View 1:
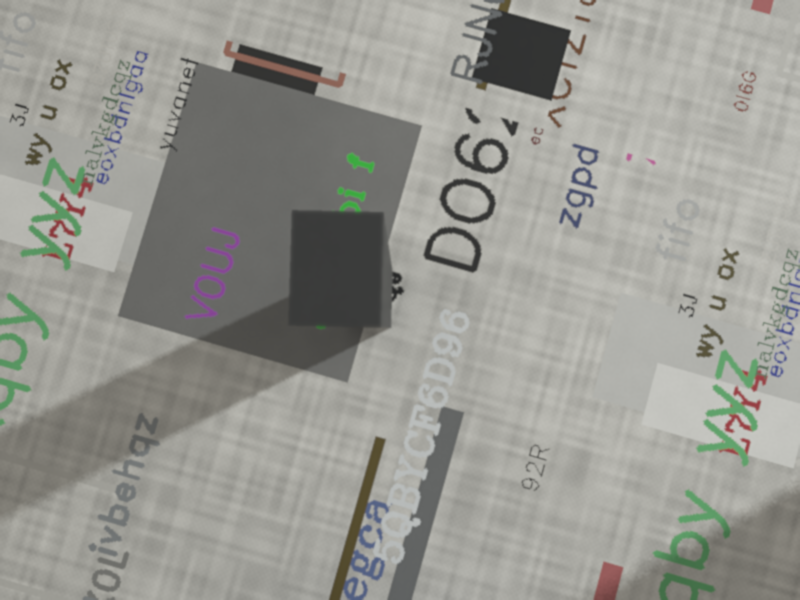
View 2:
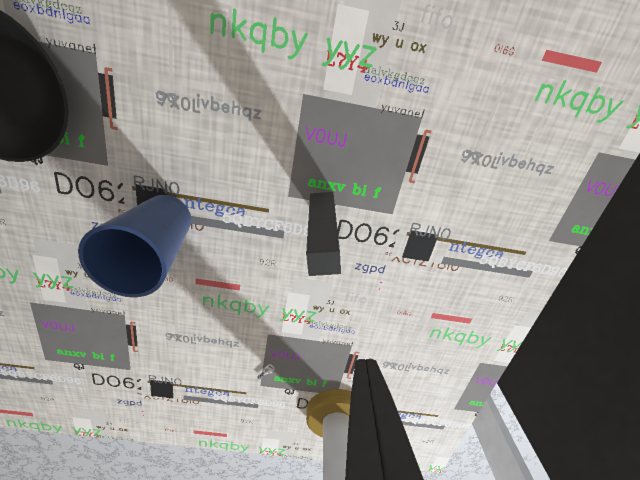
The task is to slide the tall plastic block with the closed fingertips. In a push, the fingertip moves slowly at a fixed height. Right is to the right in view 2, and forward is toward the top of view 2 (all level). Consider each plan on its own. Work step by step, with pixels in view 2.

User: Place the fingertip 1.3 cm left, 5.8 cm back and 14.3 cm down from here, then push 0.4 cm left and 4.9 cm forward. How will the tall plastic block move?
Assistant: Center of mass: (323, 226)
Path: (326, 283) to (322, 233)
The push is 8.1 cm up, and the edge of the base is 0.9 cm past the center of mass.
Tipping takes table friction over about 0.1, and most tables have more.
Answer: It starts to tip over.

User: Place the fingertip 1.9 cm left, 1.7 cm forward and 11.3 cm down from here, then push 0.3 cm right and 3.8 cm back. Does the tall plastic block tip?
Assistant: Center of mass: (323, 226)
Path: (320, 220) to (324, 266)
The push is 11.0 cm up, and the edge of the base is 0.9 cm past the center of mass.
Tipping takes table friction over about 0.1, and most tables have more.
Answer: Yes

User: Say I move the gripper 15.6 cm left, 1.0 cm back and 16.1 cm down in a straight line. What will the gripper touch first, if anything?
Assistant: Path of the gripper's tip: (364, 365) to (161, 226)
Height above the table: 22.3 cm to 6.3 cm
After 20.3 cm, a finger hits the cup at (156, 247).
Answer: The cup
